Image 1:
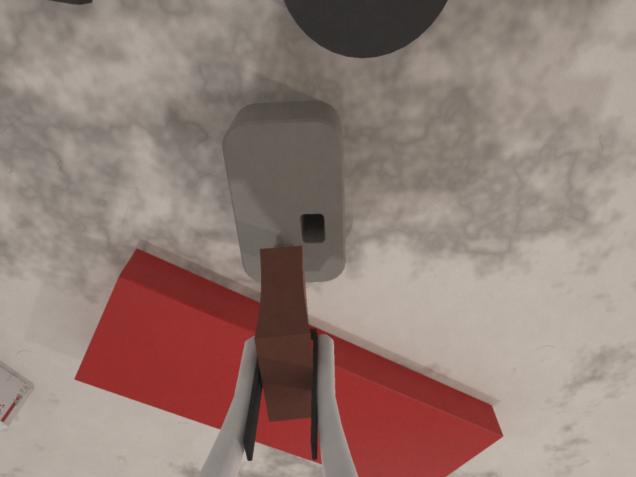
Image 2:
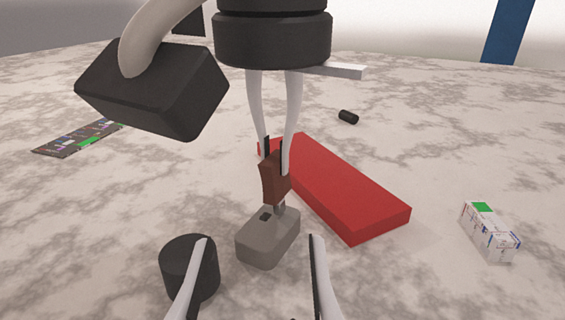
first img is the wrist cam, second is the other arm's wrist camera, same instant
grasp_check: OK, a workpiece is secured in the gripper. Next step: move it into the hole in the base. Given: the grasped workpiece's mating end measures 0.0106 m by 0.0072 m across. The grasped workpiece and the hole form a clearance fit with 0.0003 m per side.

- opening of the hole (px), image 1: (312, 229)
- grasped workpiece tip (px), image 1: (284, 254)
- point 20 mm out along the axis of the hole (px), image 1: (311, 264)
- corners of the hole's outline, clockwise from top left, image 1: (299, 214), (323, 213), (325, 242), (302, 243)
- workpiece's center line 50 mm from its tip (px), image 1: (287, 371)
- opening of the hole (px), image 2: (265, 216)
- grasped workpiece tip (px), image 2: (280, 212)
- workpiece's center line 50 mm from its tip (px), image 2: (273, 160)
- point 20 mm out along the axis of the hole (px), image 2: (264, 197)
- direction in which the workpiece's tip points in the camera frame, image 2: [0.09, 0.88, 0.47]
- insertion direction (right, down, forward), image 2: [0.01, 0.86, 0.50]
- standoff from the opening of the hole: 2.6 mm
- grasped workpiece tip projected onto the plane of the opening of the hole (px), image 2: (280, 214)
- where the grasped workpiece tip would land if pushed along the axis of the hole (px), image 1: (285, 250)
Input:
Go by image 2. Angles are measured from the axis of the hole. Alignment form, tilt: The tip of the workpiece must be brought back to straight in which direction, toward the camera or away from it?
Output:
The tip must be brought back 2° away from the camera.
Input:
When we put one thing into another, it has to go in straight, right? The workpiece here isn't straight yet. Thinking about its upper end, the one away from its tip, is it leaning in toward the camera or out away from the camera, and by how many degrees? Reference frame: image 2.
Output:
Out away from the camera, 2 degrees.
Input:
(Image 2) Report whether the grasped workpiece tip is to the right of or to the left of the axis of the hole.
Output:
right
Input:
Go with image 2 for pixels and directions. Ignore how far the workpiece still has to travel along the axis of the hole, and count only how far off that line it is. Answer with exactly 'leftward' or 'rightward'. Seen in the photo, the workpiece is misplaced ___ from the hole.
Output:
rightward
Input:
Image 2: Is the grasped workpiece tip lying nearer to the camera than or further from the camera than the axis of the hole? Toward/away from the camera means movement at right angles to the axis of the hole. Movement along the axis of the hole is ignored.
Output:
further
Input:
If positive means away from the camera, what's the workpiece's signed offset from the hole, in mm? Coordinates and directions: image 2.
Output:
+2.0 mm
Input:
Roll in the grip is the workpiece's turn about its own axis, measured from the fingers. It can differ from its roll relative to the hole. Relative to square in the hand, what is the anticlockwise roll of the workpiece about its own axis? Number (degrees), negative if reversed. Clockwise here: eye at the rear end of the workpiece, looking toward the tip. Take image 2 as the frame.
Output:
0
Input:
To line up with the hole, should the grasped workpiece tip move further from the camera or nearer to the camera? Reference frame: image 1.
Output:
nearer
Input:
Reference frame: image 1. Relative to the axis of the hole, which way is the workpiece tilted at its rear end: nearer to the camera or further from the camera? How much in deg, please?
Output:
nearer, 1 degree
